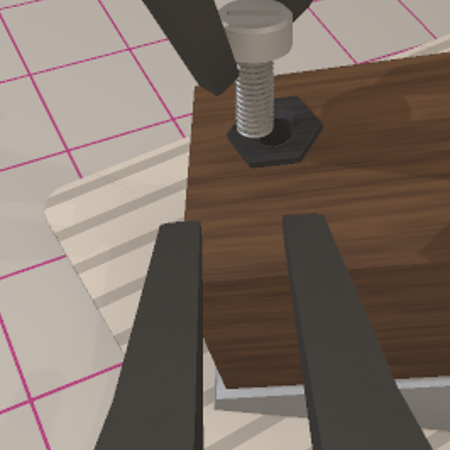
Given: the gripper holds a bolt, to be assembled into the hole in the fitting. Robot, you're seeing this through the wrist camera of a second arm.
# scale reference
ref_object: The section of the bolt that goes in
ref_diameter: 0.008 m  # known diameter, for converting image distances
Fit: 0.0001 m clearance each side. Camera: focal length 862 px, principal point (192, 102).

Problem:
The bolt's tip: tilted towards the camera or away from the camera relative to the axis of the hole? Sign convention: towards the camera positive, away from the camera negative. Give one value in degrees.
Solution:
11
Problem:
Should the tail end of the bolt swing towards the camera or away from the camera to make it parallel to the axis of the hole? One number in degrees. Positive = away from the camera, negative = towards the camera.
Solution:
-11
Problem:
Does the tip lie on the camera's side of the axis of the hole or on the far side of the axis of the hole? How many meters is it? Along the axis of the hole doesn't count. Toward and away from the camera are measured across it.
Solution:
Camera's side, 0.0029 m
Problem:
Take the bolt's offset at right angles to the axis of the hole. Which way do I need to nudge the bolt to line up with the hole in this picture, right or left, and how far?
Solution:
Right, 3.9 mm
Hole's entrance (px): (273, 127)
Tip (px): (254, 128)
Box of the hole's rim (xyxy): [254, 113, 292, 141]
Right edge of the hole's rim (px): (291, 122)
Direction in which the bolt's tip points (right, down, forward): [0.05, 0.85, 0.53]
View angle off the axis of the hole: 44 deg
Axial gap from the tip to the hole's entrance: 0.0041 m
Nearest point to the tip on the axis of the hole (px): (270, 114)
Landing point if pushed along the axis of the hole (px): (258, 141)
